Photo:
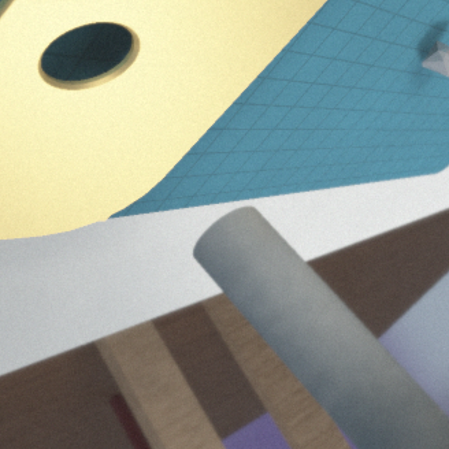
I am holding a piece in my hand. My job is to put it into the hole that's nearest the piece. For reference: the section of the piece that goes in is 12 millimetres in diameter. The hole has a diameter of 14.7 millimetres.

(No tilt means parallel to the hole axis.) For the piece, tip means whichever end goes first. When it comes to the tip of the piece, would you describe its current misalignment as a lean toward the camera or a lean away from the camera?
Away
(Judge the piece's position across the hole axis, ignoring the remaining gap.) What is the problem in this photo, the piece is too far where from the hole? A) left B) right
B
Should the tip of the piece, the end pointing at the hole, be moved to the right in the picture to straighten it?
Yes
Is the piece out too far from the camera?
Yes
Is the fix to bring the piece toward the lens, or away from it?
Toward the lens, 6.3 mm.
